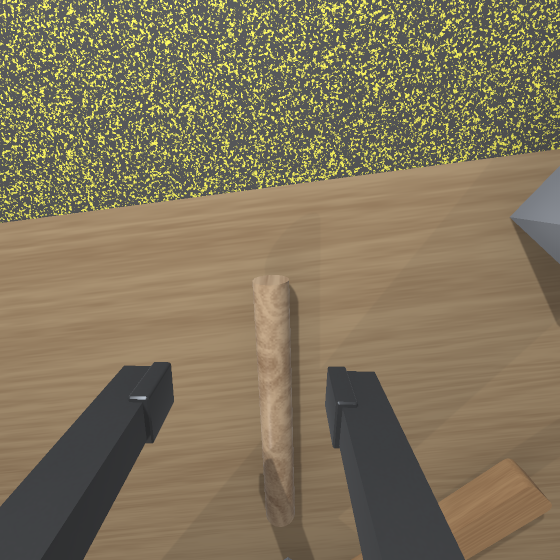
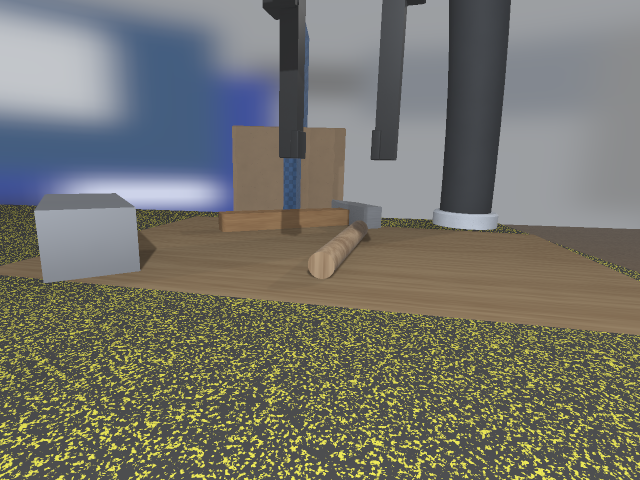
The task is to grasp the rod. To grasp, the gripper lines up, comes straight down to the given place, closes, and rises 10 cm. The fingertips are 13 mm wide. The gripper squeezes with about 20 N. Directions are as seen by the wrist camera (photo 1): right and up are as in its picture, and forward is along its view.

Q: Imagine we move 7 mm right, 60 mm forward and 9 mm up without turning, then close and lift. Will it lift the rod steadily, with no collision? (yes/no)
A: no

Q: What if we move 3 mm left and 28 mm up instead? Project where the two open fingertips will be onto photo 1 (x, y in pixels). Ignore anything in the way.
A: (163, 299) and (315, 303)
